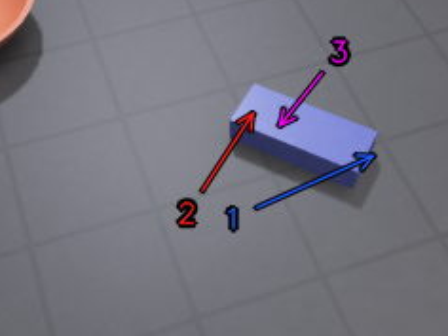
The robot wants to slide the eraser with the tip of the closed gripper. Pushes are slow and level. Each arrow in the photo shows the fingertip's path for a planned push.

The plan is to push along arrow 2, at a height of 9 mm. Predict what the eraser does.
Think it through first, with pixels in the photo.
The push goes from [202, 191] to [252, 113].
In the photo, it goes mostly up.
The center of mass is at [302, 135].
The push's line passes left of the center of mass.
Pushing up, left of the center of mass, turns it clockwise.
Answer: It slides, and turns clockwise by about 30° (seen from above).
